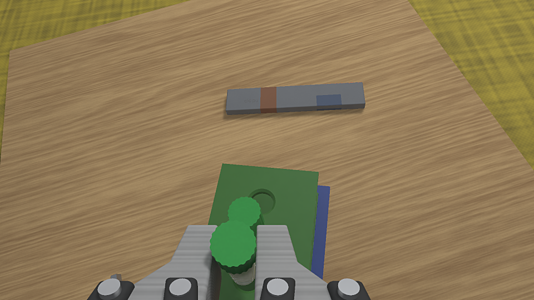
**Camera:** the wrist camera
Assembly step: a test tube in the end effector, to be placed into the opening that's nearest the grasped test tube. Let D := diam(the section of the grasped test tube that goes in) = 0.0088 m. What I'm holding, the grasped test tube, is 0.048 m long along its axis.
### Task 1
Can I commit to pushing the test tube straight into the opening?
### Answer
No. Tilt the test tube's rear end 6.0° left and 5.3° toward the top of the picture, pivoting on its lower end. Shift the test tube 0.7 mm toward the top of the picture. Then guide it straight in.
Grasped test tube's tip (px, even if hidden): (243, 272)
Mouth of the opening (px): (248, 276)
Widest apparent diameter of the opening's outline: 28 px
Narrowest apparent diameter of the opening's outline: 26 px
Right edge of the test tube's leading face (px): (255, 272)
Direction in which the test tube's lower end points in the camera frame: [0.00, 0.43, 0.91]
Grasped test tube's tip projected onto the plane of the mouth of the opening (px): (248, 278)
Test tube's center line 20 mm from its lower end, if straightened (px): (233, 256)
